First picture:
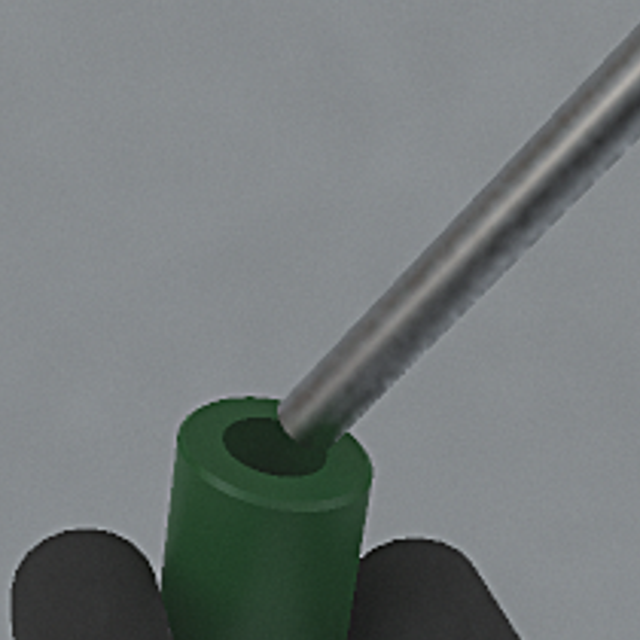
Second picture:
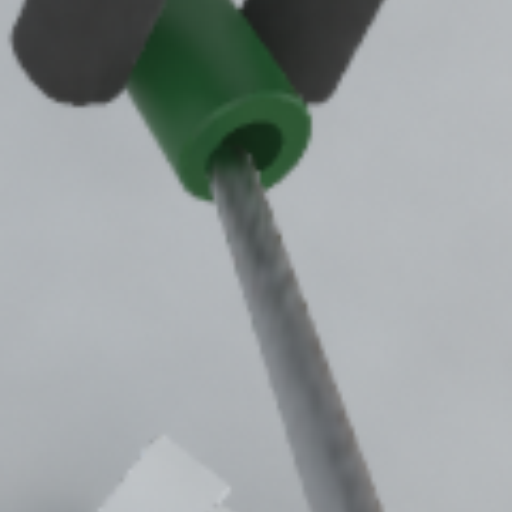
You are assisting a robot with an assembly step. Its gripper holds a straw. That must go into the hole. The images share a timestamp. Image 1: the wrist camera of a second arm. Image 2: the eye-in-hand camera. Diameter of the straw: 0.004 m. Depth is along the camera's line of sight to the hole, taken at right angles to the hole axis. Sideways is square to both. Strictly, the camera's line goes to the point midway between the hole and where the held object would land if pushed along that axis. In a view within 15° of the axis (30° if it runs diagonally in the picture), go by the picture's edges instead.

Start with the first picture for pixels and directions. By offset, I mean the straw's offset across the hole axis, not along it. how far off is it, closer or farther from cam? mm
farther, 1 mm

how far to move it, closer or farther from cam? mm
closer, 1 mm

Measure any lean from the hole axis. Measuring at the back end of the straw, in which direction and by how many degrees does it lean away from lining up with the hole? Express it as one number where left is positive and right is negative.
-27°

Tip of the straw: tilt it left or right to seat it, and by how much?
Right by 27°

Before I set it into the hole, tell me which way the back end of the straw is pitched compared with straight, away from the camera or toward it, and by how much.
Toward the camera by 9°

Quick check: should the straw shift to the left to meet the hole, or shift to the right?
It should shift to the left.

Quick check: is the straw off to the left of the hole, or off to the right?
It's off to the right.

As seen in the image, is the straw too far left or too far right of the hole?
Too far right
